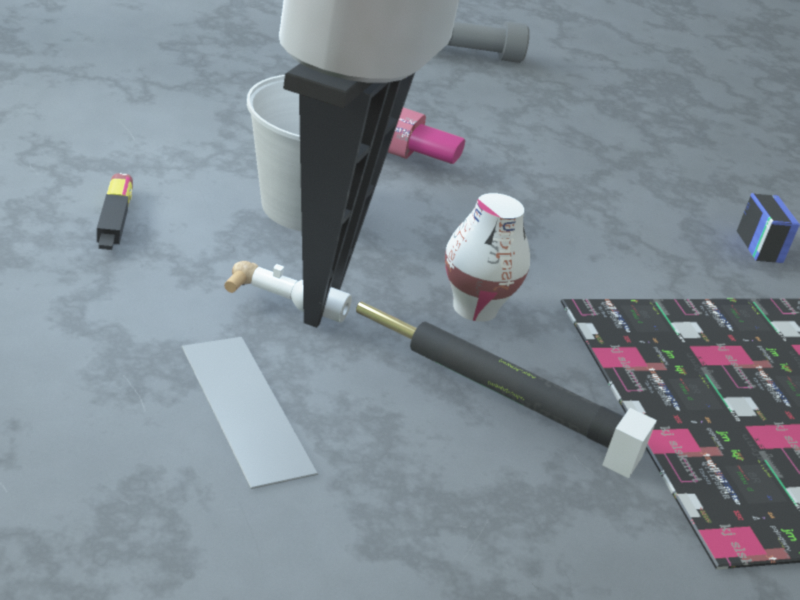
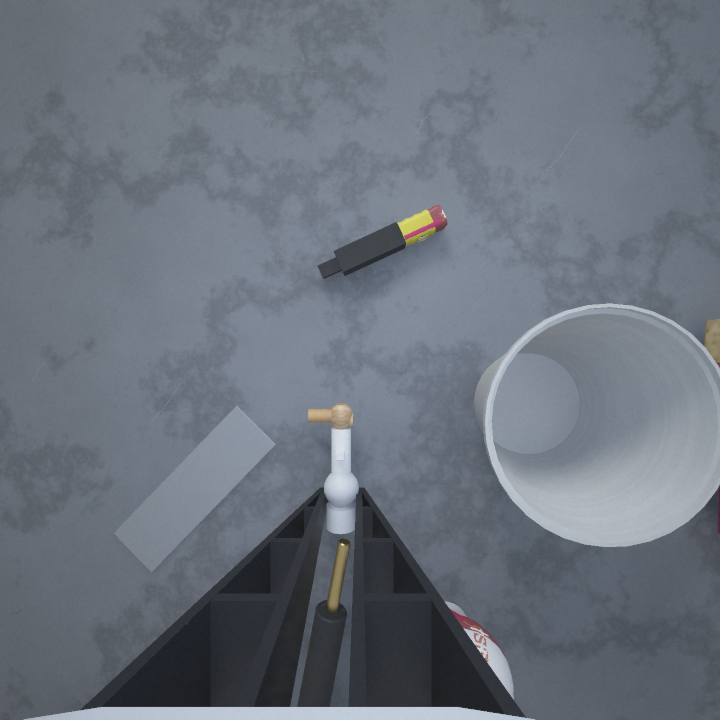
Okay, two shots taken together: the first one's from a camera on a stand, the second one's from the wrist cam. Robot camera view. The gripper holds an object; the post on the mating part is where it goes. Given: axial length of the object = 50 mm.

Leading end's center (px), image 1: (346, 308)
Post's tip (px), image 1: (358, 306)
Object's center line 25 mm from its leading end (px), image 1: (289, 288)
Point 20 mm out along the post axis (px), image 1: (317, 286)
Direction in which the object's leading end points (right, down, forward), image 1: [0.93, 0.33, -0.19]
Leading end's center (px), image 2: (341, 527)
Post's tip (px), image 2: (344, 541)
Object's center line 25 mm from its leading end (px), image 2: (341, 465)
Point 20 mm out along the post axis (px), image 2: (353, 492)
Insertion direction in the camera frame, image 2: [-0.18, 0.98, 0.00]
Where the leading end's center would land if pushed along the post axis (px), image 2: (339, 537)
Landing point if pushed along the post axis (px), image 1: (354, 313)

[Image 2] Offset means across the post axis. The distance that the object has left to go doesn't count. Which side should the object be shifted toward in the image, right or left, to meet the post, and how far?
Right, 2.3 mm

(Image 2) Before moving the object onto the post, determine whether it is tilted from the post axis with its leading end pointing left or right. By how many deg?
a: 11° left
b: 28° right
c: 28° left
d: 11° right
d

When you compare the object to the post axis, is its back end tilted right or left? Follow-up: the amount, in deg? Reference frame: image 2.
11° left

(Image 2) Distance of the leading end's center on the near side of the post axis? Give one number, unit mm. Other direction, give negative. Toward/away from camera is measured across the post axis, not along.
-2.0

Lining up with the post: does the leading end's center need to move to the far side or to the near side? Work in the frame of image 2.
Near side
